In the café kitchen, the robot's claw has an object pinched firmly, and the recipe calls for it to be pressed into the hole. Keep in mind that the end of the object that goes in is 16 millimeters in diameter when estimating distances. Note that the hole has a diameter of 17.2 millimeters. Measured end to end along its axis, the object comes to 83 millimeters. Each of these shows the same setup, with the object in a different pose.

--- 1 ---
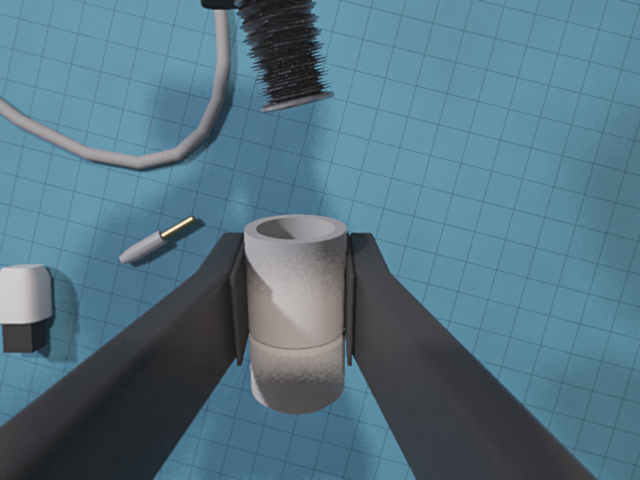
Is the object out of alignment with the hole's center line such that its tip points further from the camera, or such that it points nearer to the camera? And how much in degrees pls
nearer, 1 degree
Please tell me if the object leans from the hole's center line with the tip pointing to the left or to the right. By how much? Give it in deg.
right, 13 degrees
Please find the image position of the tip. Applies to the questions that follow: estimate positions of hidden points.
(298, 105)
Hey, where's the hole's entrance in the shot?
(295, 227)
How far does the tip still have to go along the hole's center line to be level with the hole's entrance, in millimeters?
25.6 mm

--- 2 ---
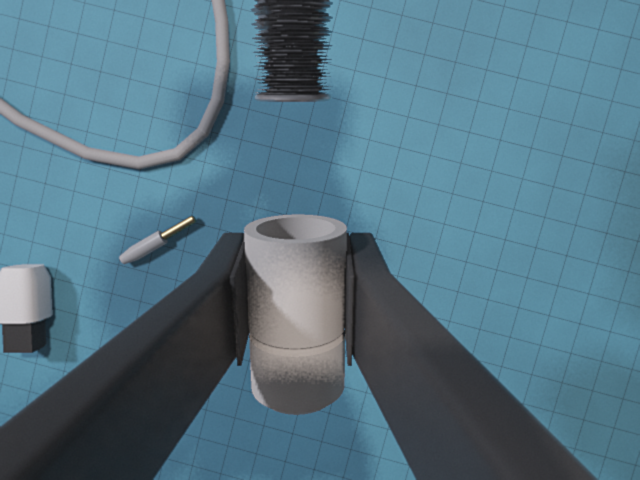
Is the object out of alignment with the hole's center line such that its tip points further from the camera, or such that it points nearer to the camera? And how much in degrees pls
0 degrees
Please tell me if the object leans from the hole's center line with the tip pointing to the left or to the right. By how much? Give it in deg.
0 degrees
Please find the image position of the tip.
(293, 100)
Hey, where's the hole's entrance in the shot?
(295, 227)
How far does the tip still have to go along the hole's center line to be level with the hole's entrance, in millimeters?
26.6 mm

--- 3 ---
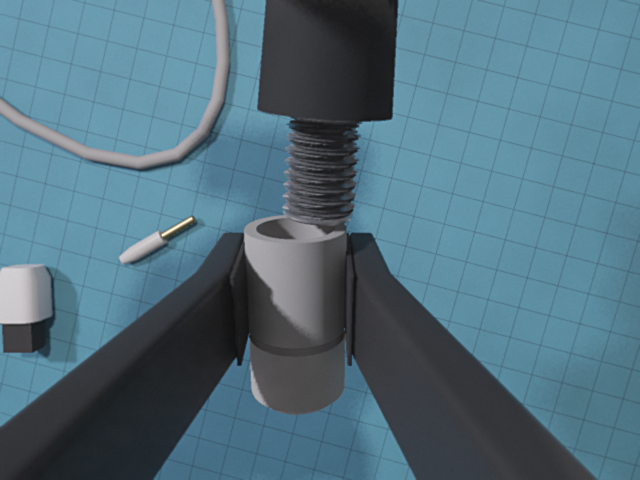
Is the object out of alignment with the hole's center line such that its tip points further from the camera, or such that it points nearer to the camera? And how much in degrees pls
further, 2 degrees
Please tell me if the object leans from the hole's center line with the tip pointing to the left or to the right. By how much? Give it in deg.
left, 4 degrees
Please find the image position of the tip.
(318, 215)
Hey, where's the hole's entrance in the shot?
(295, 227)
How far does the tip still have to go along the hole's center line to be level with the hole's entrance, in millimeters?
2.1 mm

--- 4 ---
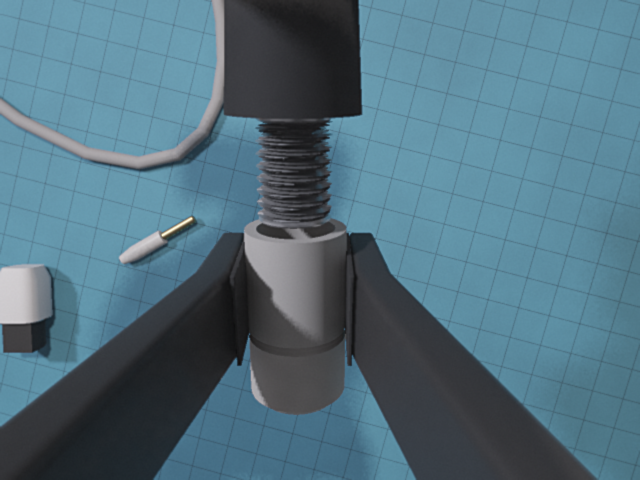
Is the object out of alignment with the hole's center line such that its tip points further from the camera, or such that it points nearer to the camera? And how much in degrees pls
0 degrees
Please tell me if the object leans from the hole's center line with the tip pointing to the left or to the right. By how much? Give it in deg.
0 degrees
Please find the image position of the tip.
(295, 219)
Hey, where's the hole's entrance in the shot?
(295, 227)
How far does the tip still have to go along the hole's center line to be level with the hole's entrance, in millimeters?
2.0 mm

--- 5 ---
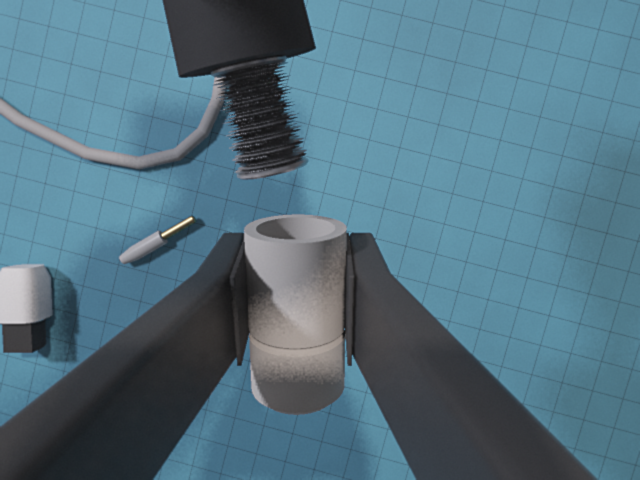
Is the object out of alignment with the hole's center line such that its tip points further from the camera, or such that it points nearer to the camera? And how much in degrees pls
nearer, 2 degrees
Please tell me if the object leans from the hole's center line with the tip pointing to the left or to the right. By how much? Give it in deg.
right, 12 degrees
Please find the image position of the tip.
(273, 170)
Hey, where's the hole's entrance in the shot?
(295, 227)
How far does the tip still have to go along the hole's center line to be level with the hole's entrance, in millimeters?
12.2 mm

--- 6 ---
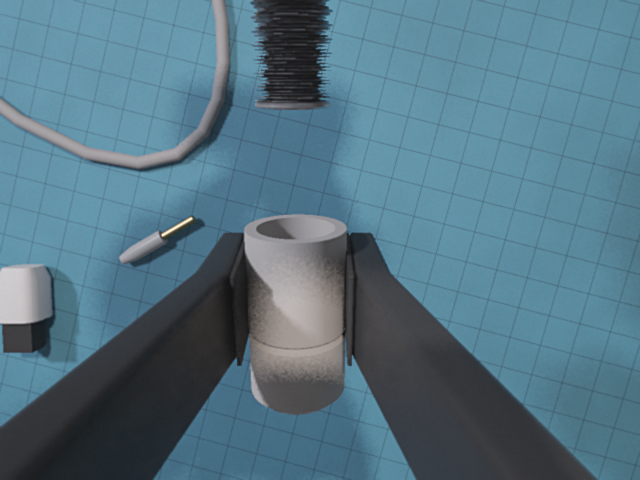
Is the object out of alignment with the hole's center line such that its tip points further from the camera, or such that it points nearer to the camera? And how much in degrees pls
0 degrees
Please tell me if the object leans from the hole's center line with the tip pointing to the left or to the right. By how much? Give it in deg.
0 degrees
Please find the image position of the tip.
(293, 107)
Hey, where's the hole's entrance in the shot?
(295, 227)
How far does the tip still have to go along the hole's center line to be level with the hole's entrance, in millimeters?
25.2 mm

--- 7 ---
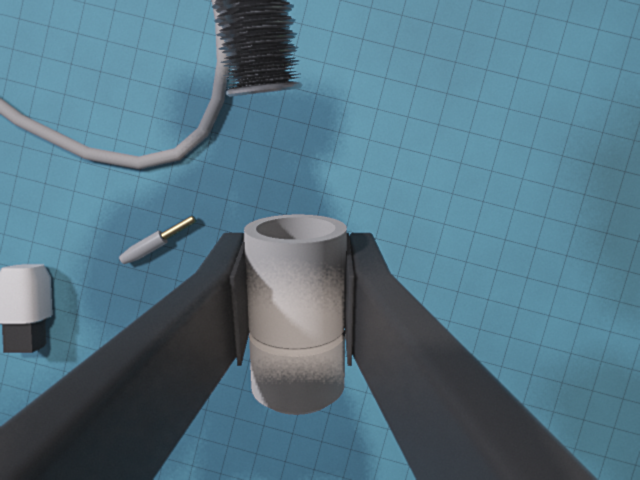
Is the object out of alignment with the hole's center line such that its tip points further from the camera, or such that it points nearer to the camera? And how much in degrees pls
nearer, 2 degrees
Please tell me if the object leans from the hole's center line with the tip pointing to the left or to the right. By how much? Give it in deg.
right, 6 degrees
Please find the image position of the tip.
(265, 92)
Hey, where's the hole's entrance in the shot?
(295, 227)
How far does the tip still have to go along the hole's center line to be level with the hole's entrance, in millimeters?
28.1 mm
